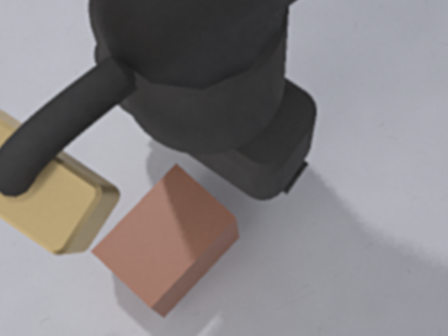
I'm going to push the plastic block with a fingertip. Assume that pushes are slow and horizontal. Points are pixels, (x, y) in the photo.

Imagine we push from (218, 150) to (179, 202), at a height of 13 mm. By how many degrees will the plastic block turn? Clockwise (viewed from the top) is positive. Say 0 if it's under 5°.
-8

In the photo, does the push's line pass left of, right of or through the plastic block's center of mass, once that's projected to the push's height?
Left of it

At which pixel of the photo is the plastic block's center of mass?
(169, 244)
